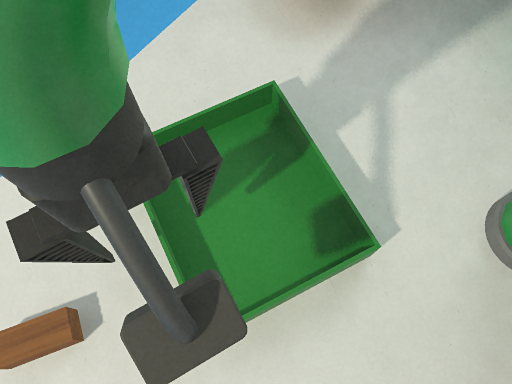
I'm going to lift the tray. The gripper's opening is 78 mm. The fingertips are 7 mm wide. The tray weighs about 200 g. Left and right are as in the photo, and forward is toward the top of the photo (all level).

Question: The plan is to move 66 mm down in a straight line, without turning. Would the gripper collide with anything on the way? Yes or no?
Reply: Yes
